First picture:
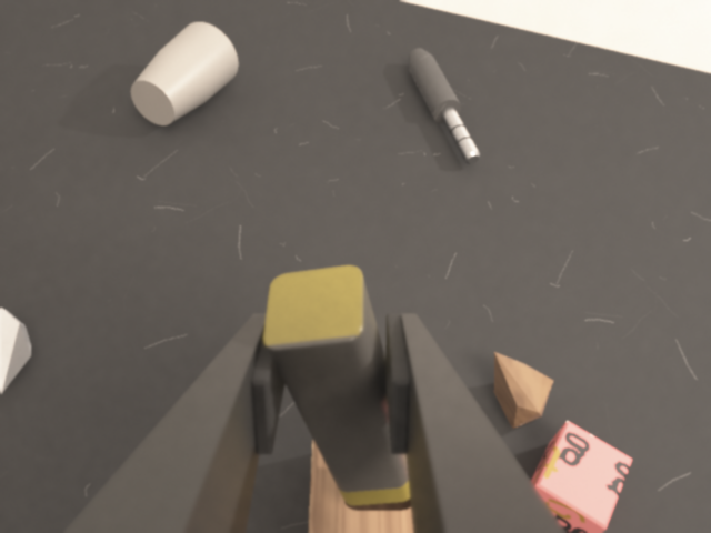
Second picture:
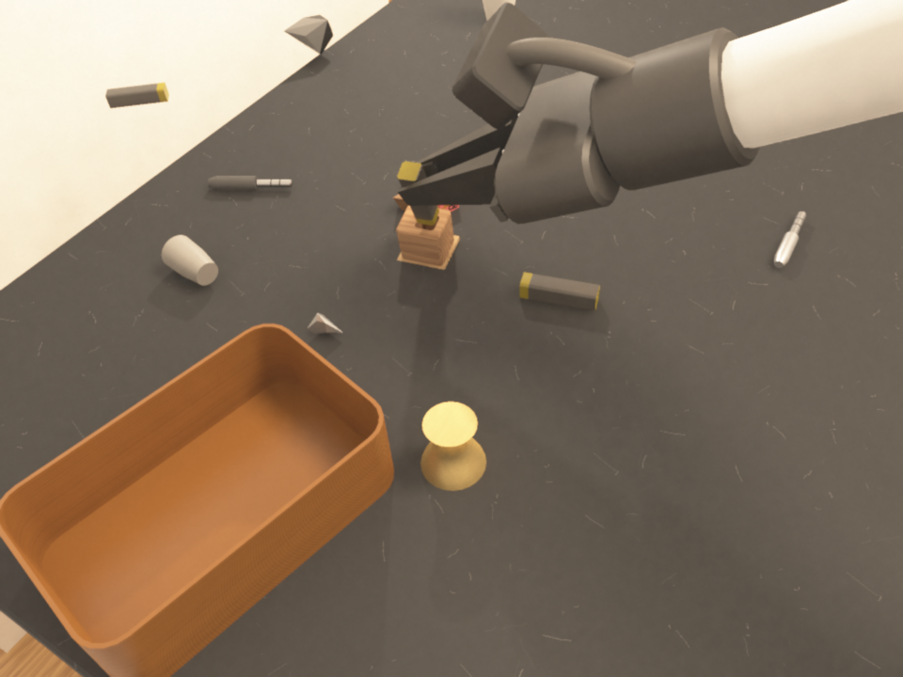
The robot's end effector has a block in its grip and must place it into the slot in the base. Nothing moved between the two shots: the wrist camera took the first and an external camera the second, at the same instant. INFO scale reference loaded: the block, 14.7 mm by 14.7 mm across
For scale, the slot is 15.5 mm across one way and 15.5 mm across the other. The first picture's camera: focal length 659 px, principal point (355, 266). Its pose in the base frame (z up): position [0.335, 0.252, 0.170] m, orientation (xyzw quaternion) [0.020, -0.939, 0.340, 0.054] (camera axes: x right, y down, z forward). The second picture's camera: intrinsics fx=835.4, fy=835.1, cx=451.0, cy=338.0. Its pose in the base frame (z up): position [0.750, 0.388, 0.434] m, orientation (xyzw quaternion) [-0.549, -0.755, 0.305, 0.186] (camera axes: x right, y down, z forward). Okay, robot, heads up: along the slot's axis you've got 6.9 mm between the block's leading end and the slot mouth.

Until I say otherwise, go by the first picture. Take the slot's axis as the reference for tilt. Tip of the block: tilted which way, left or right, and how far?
11.5° to the right

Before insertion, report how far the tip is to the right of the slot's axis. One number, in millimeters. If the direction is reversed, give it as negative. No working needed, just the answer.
-0.4

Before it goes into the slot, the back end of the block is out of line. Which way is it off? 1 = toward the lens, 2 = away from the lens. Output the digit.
2

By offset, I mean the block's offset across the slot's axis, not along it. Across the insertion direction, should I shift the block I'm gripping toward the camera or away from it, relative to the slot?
I should shift it away from the camera.

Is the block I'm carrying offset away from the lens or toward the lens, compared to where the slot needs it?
It's offset toward the lens.
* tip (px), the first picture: (377, 469)
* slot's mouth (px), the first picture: (378, 474)
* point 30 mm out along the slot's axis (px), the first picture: (383, 409)
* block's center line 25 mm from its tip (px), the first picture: (353, 408)
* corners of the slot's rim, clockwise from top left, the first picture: (343, 441), (412, 441), (416, 510), (342, 510)
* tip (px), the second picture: (427, 216)
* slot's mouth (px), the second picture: (427, 221)
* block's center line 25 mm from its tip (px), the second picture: (419, 196)
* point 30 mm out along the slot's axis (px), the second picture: (422, 192)
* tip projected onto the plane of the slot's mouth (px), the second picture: (429, 222)
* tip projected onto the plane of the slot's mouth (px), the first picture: (376, 482)

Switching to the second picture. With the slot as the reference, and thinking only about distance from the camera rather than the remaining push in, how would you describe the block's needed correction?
Further from the camera

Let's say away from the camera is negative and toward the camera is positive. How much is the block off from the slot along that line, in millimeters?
+1.2 mm
